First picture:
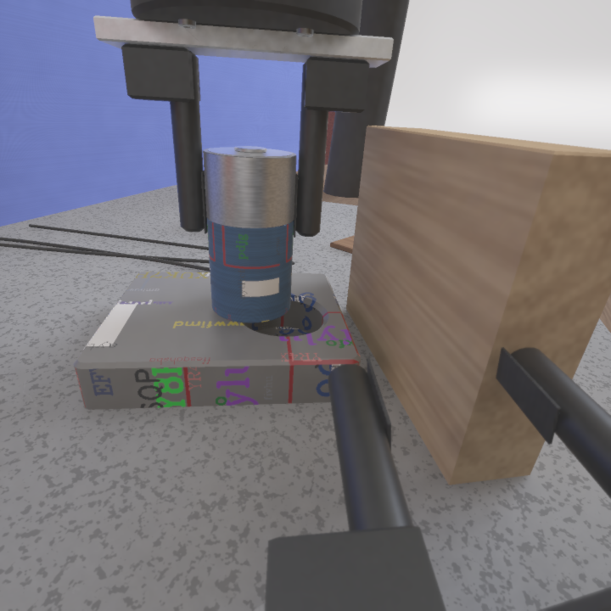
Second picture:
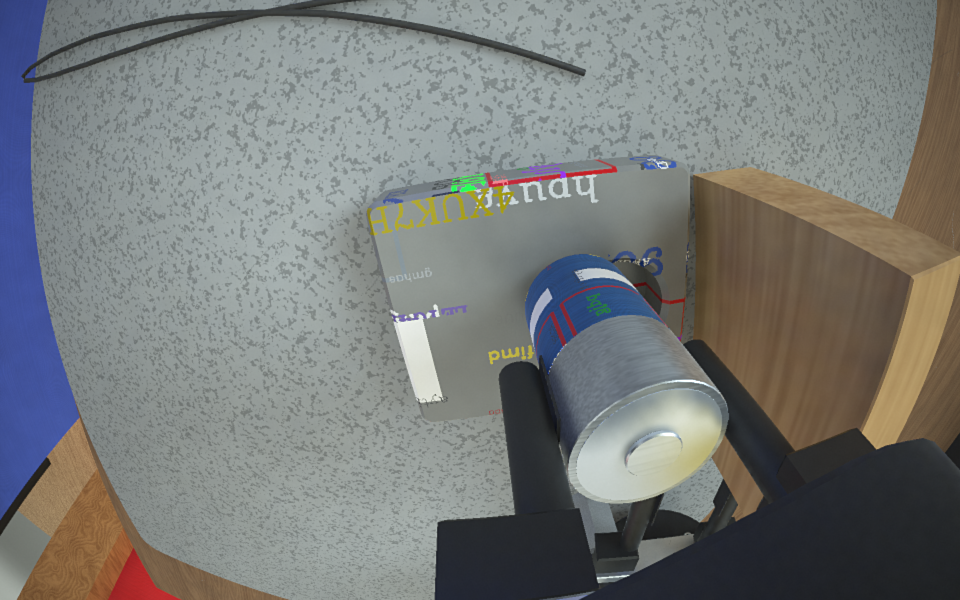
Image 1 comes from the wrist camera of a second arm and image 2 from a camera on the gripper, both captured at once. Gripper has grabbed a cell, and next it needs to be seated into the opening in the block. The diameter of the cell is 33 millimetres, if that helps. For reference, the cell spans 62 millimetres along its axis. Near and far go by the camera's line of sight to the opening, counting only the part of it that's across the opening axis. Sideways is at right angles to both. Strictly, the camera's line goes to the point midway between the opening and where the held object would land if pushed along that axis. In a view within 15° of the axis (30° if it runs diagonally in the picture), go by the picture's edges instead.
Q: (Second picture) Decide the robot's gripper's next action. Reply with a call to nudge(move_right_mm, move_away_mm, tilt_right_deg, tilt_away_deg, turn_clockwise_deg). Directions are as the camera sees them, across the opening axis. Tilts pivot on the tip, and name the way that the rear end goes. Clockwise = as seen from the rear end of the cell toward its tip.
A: nudge(9.2, 11.4, 0, 0, 0)
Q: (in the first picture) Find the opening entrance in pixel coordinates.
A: (283, 313)
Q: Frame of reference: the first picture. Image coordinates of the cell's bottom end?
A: (251, 304)
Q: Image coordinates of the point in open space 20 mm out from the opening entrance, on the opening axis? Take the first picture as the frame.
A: (285, 268)
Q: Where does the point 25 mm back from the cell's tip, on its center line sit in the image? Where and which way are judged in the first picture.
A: (251, 248)
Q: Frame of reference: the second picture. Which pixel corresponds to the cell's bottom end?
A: (577, 304)
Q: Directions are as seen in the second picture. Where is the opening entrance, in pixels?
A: (617, 313)
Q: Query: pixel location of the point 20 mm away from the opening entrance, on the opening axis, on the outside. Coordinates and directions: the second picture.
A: (640, 346)
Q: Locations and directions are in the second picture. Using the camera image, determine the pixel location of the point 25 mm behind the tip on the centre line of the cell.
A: (601, 348)
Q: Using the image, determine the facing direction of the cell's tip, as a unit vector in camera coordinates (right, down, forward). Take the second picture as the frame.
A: [-0.04, -0.44, 0.90]
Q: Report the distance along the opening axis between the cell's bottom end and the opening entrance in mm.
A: 1.0 mm
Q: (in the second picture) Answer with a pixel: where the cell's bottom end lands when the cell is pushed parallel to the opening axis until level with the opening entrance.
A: (576, 303)
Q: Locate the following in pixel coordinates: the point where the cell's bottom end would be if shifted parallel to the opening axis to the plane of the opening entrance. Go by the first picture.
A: (251, 306)
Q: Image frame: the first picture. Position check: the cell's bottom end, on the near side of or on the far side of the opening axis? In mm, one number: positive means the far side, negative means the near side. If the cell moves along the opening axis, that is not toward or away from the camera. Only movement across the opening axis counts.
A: 5.6
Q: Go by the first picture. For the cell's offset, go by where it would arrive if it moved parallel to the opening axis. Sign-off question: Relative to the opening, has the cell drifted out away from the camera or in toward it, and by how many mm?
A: Out away from the camera, 5.6 mm
